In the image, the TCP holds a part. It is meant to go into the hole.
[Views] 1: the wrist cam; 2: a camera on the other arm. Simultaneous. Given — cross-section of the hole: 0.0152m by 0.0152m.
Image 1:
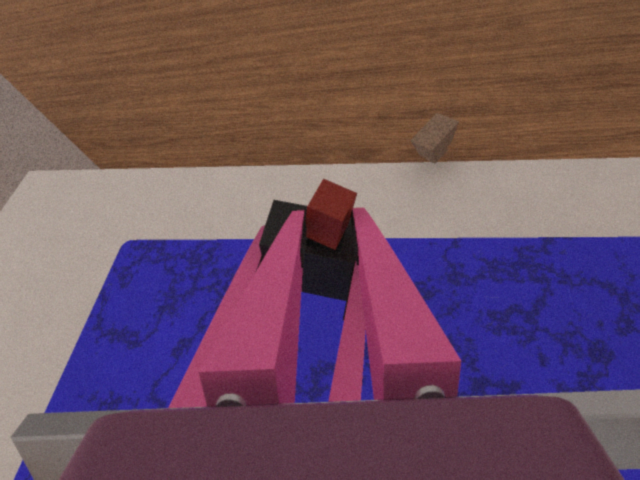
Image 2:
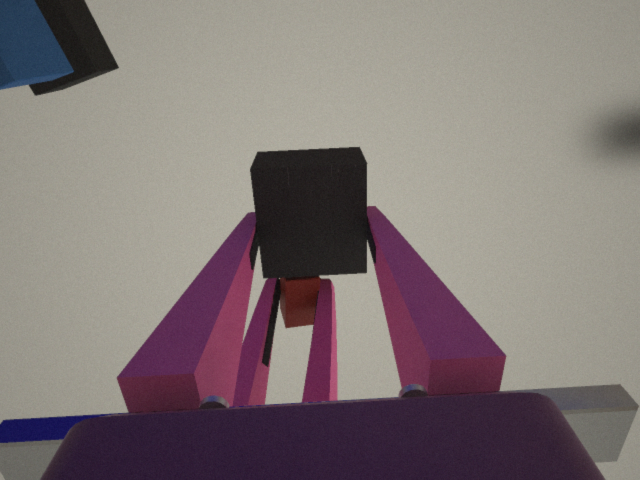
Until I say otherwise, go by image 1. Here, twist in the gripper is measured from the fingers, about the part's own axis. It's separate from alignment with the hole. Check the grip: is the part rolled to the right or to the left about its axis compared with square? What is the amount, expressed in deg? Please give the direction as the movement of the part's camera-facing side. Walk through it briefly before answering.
Across its leading end, its midline runs from (311, 222) to (342, 236)
Square in the fingers, that would run from (309, 229) to (343, 230)
So it's rolled about 26° to the left
Final answer: 26° left
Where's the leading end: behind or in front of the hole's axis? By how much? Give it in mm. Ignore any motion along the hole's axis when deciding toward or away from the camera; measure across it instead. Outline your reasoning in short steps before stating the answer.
Image 1: leading end at (326, 229), hole at (326, 233)
Image 2: leading end at (299, 270), hole at (298, 263)
Let g be the gap along the axis, d the offset away from image 1's camera, and s the offset to the right in image 1
s ≈ -0.1 mm
In image 1 it looks 1.6 mm out along the axis: 0.5 g + 0.87 d = 1.6
In image 2 it looks 3.1 mm out along the axis: 0.87 g - 0.48 d - 0.11 s = 3.1
Solving: g = 3.5 mm, d = -0.2 mm
Final answer: 0.2 mm in front
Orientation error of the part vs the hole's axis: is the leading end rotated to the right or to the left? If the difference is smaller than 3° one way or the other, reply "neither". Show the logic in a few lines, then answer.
Leading end at (326, 229)
20 mm back along its center line: (331, 204)
If it were straight, that would be at (327, 203)
The difference has a component of 4.0 px to the right
At about 2.61 px/mm, that's 4.0 / 2.61 = 1.5 mm
Its rear end leans asin(1.5 / 20) = 4° that way, so its leading end points to the left
Final answer: left
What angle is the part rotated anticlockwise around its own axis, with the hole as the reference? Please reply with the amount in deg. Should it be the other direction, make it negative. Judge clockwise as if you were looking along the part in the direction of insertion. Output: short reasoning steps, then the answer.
Across its leading end, its midline runs from (311, 222) to (342, 236)
Matched to the hole, that would run from (309, 225) to (343, 233)
So it's rolled about 13° clockwise
Final answer: -13
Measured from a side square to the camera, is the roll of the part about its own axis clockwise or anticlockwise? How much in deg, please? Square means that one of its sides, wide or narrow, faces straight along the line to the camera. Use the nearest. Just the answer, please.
14° clockwise
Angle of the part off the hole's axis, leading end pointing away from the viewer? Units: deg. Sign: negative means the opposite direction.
1
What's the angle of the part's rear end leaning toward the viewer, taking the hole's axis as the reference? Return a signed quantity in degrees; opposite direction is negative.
1
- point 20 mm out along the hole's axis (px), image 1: (327, 208)
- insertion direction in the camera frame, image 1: [-0.02, 0.50, 0.86]
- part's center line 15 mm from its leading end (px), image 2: (299, 300)
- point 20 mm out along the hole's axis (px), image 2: (301, 303)
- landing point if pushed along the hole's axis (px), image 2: (299, 263)
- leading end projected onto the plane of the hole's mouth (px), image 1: (326, 233)
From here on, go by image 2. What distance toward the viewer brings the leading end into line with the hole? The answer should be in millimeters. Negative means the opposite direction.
-0.1
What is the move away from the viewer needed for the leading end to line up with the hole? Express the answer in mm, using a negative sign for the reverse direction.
0.1
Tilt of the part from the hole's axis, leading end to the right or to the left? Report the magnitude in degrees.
4° right
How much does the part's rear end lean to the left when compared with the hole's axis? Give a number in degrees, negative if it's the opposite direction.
4
